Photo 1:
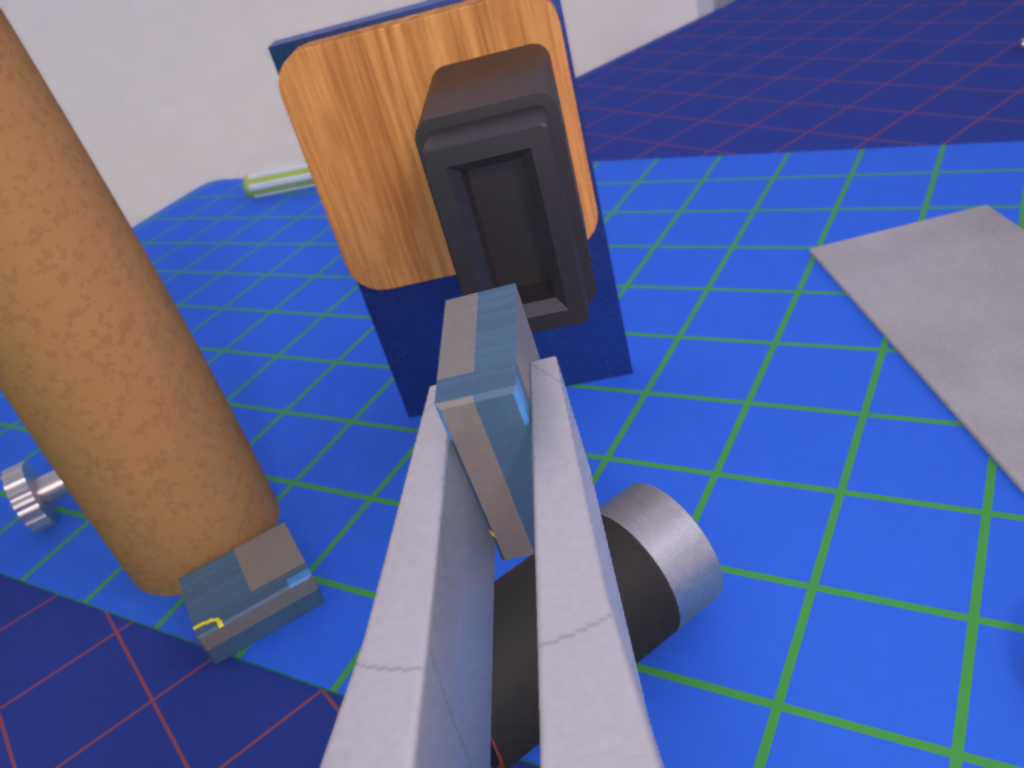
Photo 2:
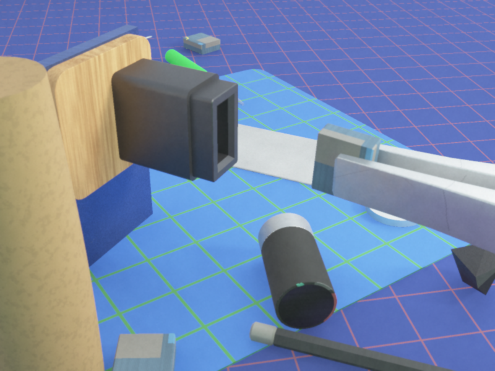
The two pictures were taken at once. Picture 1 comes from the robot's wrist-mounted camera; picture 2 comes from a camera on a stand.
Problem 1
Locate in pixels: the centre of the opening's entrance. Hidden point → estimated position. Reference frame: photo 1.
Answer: (510, 242)

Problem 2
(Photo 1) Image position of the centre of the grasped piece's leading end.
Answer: (508, 368)

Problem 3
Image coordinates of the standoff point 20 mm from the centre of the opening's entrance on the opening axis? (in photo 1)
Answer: (509, 295)

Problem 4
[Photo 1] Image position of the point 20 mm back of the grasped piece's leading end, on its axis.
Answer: (508, 469)

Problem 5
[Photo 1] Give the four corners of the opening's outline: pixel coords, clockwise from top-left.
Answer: (460, 176), (521, 161), (555, 302), (499, 314)

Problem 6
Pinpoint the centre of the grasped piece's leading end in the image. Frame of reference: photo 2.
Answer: (318, 155)

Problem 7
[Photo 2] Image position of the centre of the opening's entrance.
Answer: (226, 133)

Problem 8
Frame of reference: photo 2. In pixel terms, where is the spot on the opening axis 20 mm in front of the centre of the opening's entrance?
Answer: (268, 144)

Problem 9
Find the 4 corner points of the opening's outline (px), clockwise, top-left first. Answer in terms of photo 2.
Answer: (219, 108), (232, 99), (232, 156), (220, 166)

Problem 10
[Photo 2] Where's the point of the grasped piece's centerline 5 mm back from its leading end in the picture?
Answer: (330, 159)

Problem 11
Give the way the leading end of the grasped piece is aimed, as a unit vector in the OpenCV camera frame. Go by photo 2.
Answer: [-0.88, -0.31, 0.37]

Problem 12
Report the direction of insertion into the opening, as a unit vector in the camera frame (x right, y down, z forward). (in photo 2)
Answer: [-0.88, -0.26, 0.39]

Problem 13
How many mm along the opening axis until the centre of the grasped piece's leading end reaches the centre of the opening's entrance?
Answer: 42.1 mm

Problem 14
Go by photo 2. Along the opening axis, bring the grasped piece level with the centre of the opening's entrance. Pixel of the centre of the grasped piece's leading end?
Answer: (226, 132)

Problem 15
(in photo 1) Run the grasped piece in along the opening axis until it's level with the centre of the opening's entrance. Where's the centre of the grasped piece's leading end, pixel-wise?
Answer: (509, 239)

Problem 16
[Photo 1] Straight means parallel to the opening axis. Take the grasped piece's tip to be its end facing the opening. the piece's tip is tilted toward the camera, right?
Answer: yes

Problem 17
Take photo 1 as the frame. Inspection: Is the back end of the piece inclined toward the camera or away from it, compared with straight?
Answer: The back end is inclined 3° away from the camera.

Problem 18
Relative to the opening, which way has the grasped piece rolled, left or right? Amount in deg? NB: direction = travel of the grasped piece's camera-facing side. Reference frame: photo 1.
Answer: Left, 2 deg

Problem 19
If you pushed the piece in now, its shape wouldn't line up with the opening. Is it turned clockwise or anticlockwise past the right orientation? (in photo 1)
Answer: It's turned anticlockwise past it.

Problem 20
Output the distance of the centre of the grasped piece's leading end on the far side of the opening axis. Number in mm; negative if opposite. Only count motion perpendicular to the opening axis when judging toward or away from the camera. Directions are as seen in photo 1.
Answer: -0.5
